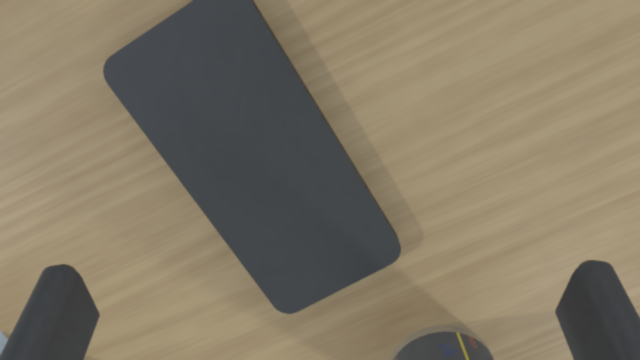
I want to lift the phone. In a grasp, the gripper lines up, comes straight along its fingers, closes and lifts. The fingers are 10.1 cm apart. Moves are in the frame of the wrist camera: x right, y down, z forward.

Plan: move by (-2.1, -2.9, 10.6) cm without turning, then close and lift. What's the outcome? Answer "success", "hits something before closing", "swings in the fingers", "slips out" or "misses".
slips out
